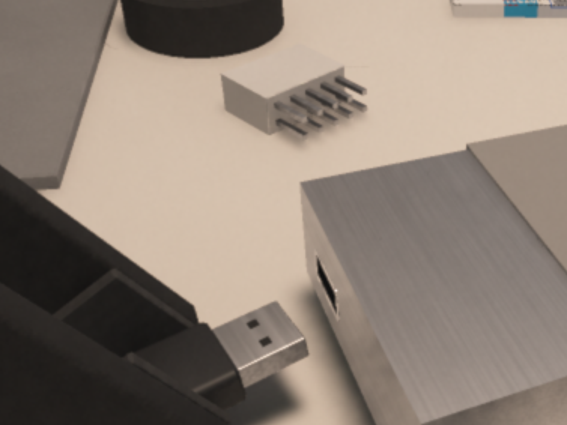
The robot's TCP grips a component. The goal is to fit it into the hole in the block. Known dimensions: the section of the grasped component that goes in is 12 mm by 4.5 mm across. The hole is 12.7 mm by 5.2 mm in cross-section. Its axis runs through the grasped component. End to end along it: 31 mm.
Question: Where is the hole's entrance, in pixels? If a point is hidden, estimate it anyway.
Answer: (326, 284)
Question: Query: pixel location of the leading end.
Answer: (292, 327)
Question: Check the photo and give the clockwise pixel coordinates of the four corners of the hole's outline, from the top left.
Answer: (316, 253), (336, 294), (337, 316), (317, 274)
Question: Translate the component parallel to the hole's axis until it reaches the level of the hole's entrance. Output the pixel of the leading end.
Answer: (340, 314)
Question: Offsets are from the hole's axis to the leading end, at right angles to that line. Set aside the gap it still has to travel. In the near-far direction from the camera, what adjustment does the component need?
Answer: Move it farther from the camera.
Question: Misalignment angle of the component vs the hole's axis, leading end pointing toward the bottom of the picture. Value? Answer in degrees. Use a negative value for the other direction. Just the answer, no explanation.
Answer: -11
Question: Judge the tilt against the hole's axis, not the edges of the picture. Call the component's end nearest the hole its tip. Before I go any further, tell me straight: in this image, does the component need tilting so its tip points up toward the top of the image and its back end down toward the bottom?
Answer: No
